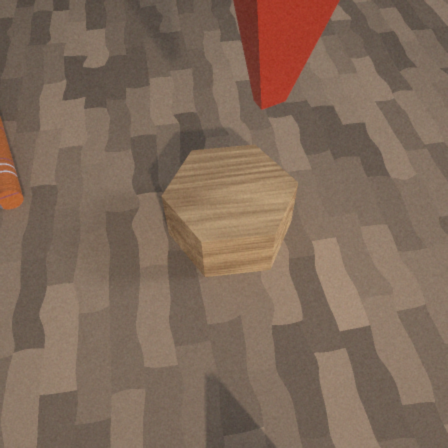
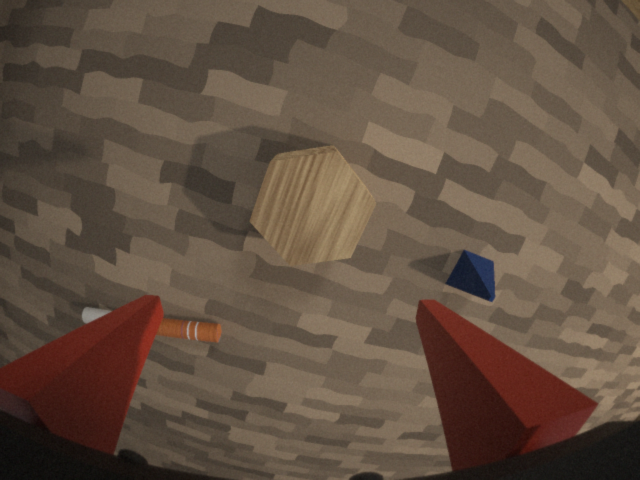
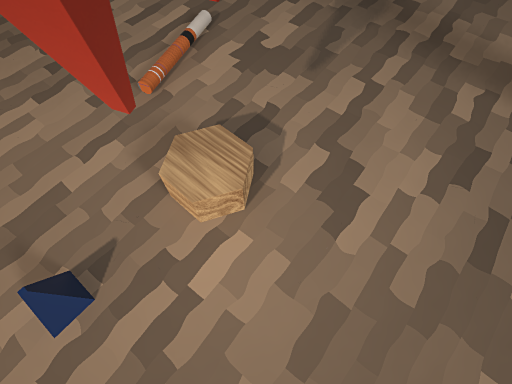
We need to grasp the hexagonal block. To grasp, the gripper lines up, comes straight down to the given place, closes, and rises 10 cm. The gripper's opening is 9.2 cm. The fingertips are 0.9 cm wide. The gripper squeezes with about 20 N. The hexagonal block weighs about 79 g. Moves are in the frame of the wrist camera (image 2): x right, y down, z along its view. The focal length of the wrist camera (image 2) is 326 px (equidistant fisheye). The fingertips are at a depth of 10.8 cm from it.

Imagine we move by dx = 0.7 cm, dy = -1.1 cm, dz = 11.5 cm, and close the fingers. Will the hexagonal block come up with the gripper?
No.

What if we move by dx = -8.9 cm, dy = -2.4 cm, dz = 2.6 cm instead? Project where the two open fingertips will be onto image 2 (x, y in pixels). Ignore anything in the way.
[49, 239] and [194, 241]

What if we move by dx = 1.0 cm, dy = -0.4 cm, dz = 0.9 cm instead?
[195, 291] and [435, 293]

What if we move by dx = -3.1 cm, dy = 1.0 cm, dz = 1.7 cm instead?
[120, 315] and [326, 326]

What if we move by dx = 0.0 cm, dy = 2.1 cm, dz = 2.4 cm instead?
[189, 341] and [398, 345]

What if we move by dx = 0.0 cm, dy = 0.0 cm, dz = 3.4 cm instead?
[195, 291] and [395, 293]

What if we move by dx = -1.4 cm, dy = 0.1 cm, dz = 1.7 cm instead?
[151, 298] and [370, 304]

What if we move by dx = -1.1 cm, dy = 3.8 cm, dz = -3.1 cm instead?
[107, 431] and [401, 455]

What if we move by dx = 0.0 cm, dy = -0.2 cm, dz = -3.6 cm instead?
[104, 322] and [457, 331]
